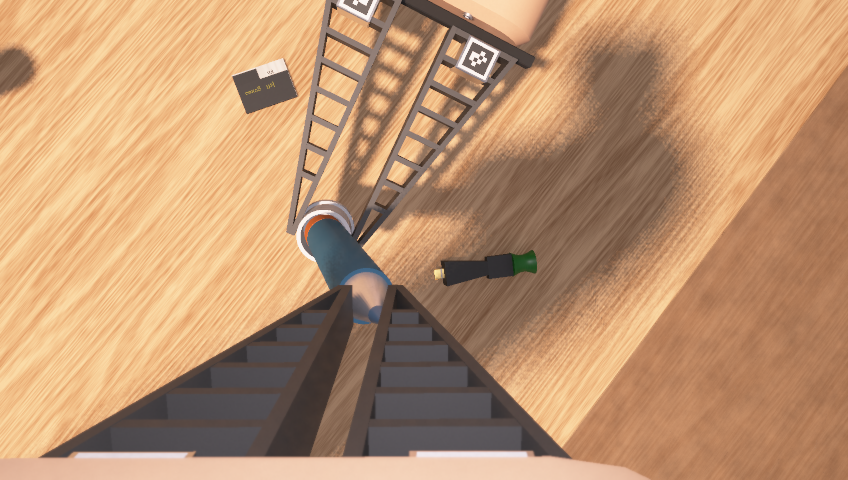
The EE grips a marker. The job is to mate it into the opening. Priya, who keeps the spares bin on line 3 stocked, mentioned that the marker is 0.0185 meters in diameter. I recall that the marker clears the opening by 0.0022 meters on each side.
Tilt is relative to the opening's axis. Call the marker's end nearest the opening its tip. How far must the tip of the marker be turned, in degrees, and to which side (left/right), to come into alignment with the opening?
9 degrees, right

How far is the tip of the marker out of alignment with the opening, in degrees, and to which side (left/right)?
9 degrees, left

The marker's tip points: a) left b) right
a

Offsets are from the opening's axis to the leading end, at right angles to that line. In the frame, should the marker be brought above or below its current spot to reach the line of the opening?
Below

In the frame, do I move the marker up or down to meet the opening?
down
